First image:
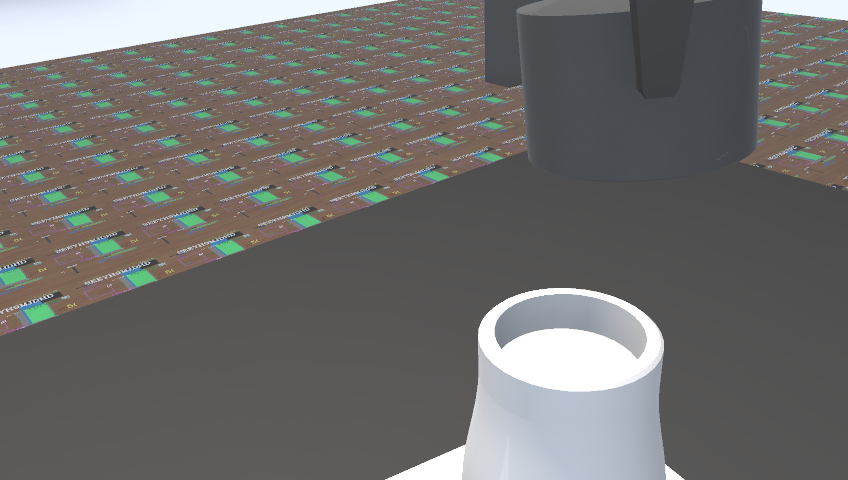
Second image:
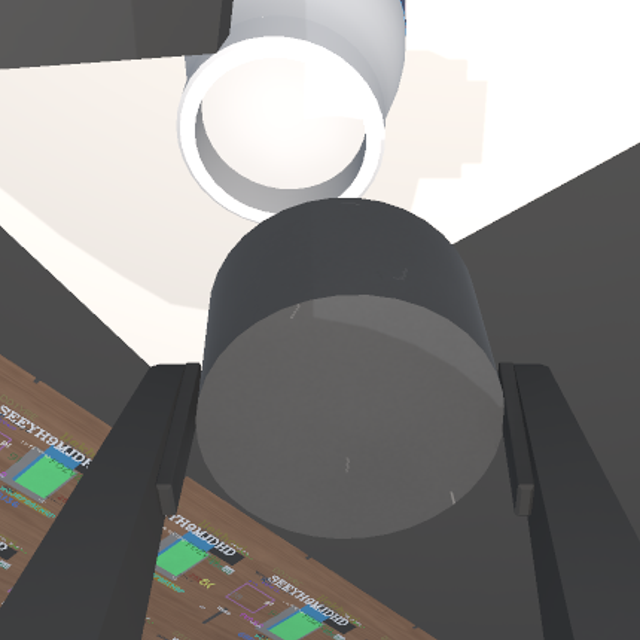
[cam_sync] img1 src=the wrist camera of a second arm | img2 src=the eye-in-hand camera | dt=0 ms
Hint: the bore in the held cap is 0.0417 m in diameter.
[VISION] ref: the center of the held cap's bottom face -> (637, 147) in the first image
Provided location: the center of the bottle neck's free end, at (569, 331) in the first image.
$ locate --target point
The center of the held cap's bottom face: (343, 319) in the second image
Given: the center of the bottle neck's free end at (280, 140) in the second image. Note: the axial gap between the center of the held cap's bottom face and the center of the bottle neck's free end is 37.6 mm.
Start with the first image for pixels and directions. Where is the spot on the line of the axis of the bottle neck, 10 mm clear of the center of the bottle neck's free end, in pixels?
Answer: (571, 292)

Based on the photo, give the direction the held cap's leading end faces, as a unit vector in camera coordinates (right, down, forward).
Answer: [0.13, 0.92, 0.37]

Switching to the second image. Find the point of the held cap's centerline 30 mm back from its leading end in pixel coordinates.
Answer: (351, 426)

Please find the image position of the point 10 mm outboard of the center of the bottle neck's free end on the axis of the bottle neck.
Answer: (276, 166)

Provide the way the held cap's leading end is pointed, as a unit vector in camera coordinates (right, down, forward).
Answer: [-0.07, -0.60, 0.80]

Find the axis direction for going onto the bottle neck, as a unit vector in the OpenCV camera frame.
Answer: [0.01, -0.67, 0.74]

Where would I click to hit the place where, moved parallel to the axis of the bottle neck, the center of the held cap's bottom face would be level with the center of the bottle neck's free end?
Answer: (349, 203)

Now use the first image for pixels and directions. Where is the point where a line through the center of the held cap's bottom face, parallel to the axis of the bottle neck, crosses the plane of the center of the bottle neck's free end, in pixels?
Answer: (624, 301)

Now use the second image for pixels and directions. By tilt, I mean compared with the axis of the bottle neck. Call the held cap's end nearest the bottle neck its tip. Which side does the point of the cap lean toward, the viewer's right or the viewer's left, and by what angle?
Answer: The viewer's left, 4°

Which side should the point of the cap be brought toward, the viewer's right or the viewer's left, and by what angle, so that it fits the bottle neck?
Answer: The viewer's right, 4°

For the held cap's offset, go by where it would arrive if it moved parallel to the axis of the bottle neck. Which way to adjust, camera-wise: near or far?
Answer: Near.

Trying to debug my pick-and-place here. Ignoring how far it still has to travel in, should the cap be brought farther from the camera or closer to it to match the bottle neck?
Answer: Closer

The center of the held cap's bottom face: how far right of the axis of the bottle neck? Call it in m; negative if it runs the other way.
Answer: +0.015

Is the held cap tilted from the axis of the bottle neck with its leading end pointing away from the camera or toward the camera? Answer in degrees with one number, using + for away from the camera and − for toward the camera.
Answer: +6
